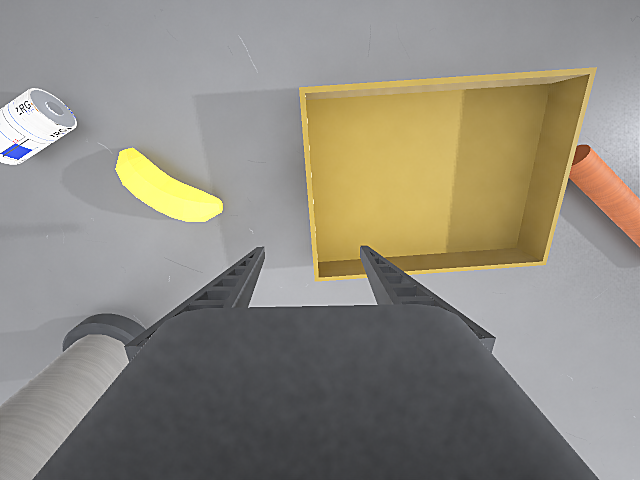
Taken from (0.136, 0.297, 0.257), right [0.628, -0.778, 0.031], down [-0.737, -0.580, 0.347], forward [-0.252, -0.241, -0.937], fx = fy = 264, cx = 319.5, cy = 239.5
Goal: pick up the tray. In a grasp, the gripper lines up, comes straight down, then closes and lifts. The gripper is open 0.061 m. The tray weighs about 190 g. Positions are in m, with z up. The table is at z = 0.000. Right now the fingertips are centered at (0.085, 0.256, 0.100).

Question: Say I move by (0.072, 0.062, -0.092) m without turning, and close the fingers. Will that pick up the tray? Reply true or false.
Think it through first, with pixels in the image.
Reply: Open fingertips: (270, 105) and (343, 105)
Their height above the table: 0.009 m
Way in: clear.
The fingers overlap it by 0.029 m from their tips.
Width at the pads: 0.003 m
Once gripped, the pads press on it head-on.
Weight: about 190 g
Center of mass: (425, 183), 0.130 m horizontally from the middle of where it's gripped
The pads can hold that.
Answer: true
